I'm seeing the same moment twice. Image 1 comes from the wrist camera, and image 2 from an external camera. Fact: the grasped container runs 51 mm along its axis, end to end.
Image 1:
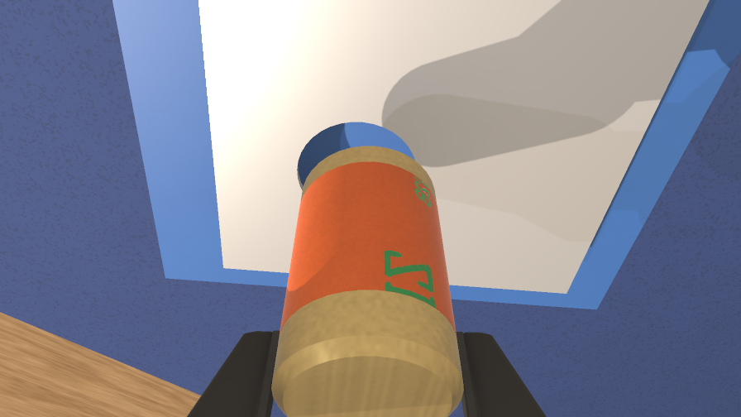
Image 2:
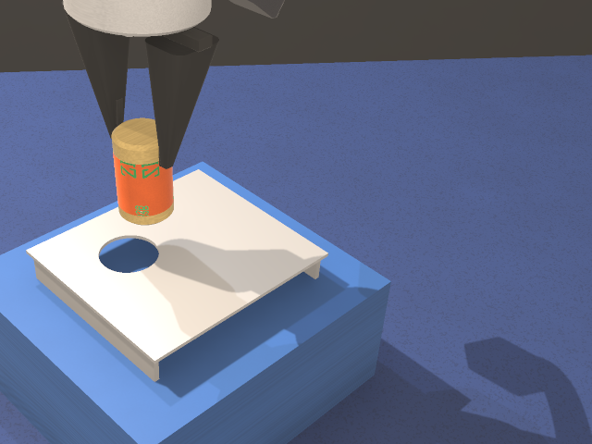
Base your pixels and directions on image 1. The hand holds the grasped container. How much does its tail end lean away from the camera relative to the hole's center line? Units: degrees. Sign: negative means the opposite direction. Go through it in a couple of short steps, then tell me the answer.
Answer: If it were straight, the grasped container would be seen about 37° from end-on
It's seen about 39° from end-on
Its tail end leans 39 - 37 = 2° away from the camera, so its leading end points towards the camera
Answer: 2
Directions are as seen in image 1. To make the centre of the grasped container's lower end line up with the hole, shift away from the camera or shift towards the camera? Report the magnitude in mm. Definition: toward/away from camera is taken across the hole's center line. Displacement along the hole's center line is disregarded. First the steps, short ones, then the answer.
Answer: Image 1: leading end at [368, 196], hole at [357, 174]
Image 2: leading end at [146, 210], hole at [128, 253]
Let g be the gap along the axis, d the offset away from image 1's camera, and s the offset to the right in image 1
s ≈ 3.0 mm
In image 1 it looks 4.8 mm out along the axis: 0.57 g + 0.82 d - 0.01 s = 4.8
In image 2 it looks 23.0 mm out along the axis: 0.78 g - 0.4 d - 0.49 s = 23.0
Solving: g = 25.4 mm, d = -11.7 mm
Answer: away, 11.7 mm
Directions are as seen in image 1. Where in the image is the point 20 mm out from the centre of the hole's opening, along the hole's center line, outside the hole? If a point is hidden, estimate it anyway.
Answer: [355, 220]
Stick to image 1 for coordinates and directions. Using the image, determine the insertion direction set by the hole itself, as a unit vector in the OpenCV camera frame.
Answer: [0.00, -0.62, 0.78]
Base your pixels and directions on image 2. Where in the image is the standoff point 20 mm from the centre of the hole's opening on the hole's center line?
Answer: [127, 225]
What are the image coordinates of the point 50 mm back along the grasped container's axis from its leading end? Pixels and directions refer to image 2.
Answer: [141, 133]
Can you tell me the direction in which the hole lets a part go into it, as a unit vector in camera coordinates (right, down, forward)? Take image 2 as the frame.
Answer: [-0.07, 0.80, 0.60]
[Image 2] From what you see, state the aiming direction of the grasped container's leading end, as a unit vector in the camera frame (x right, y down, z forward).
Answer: [-0.05, 0.78, 0.62]
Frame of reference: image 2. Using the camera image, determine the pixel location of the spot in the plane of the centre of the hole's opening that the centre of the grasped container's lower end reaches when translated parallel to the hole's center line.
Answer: [148, 246]
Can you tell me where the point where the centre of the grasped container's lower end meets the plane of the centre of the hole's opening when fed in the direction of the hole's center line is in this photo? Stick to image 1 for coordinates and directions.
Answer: [368, 138]
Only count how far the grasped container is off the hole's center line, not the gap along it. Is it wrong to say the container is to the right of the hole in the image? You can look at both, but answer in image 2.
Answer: No
